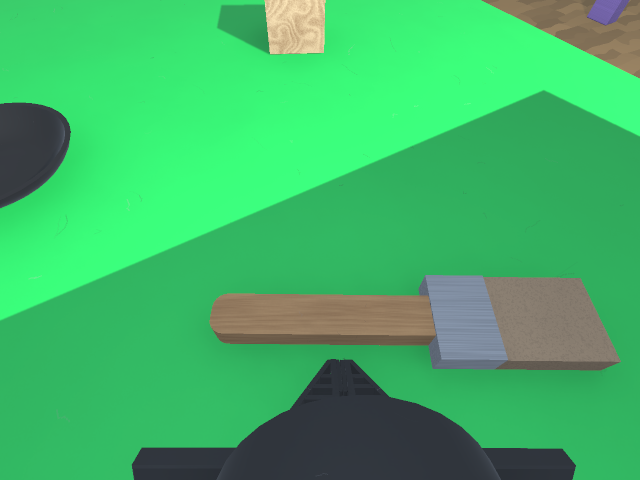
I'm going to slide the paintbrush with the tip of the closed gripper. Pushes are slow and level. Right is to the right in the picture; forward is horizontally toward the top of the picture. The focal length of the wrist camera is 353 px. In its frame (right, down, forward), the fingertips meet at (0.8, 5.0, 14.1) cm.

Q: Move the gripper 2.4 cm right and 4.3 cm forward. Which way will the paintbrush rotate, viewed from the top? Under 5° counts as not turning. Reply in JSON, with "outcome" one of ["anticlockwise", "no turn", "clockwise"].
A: {"outcome": "clockwise"}

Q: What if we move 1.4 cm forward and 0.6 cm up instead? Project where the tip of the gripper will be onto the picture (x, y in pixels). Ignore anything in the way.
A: (339, 324)

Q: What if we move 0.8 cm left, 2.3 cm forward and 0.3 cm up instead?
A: (318, 307)
